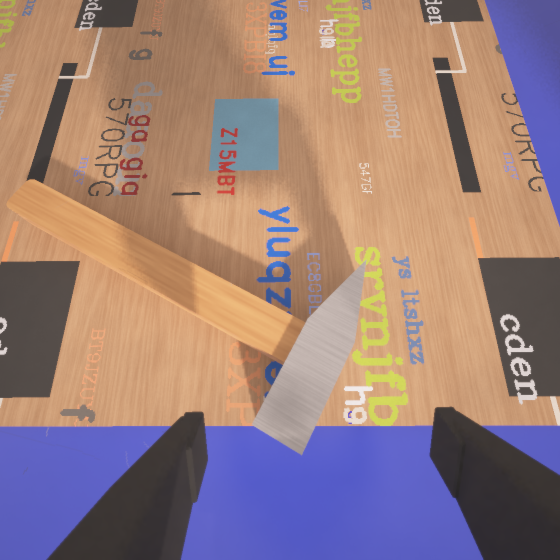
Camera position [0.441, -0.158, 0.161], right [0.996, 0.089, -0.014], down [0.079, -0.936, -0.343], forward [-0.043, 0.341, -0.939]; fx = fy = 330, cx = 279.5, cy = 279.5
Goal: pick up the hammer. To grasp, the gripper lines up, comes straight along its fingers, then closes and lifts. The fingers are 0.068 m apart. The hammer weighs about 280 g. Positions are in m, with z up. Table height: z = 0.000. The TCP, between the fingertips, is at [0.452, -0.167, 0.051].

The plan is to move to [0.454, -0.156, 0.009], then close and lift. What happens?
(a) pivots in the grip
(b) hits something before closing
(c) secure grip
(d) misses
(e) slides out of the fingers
c
